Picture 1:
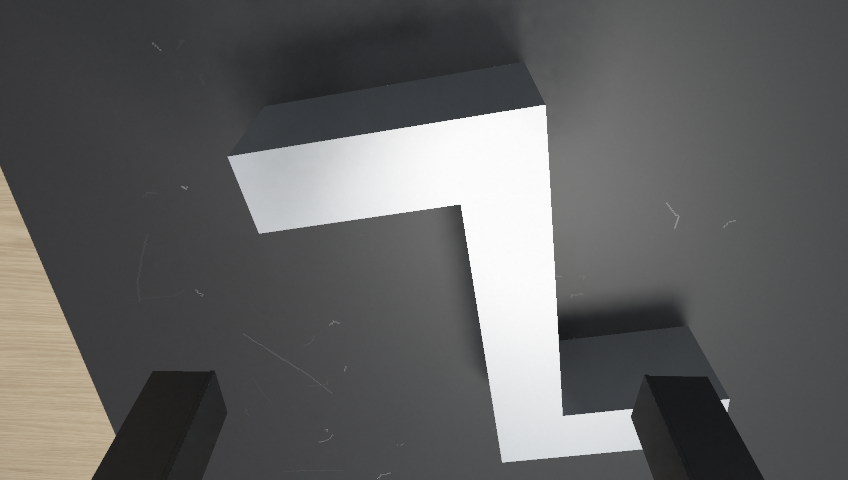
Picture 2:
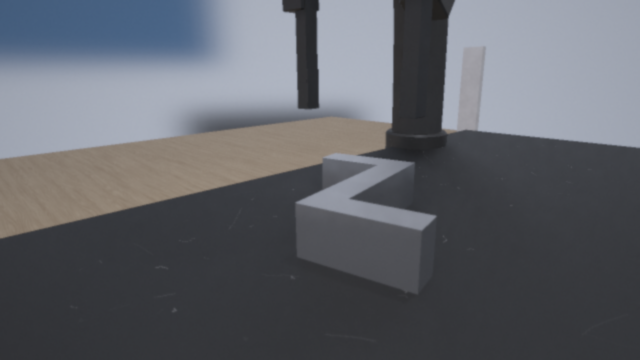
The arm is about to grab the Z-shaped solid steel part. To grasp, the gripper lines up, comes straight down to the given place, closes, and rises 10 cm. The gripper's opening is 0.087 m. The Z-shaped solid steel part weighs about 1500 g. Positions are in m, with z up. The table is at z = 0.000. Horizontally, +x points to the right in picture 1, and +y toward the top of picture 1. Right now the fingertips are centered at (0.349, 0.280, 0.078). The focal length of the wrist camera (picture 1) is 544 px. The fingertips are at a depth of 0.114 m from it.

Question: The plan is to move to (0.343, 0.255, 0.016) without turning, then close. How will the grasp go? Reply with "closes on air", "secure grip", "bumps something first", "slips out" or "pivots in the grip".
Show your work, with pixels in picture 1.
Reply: Open fingertips: (282, 292) and (545, 294)
Their height above the table: 0.016 m
Way in: a finger hits the Z-shaped solid steel part at (557, 328).
Answer: bumps something first

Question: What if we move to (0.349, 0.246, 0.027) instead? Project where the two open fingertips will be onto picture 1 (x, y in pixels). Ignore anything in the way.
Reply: (294, 336) and (564, 339)

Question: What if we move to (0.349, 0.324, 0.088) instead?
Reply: (141, 238) and (720, 243)

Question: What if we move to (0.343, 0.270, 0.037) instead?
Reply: (257, 299) and (564, 301)

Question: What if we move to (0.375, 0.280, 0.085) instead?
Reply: (344, 418) and (781, 422)
